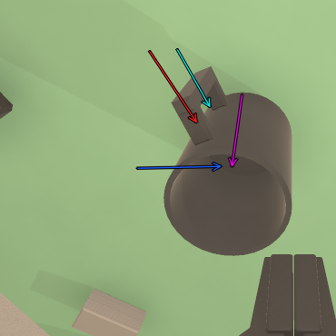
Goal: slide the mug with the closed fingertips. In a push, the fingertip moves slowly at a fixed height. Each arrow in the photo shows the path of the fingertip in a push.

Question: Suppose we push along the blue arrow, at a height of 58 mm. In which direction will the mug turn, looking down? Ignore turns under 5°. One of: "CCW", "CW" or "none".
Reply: none
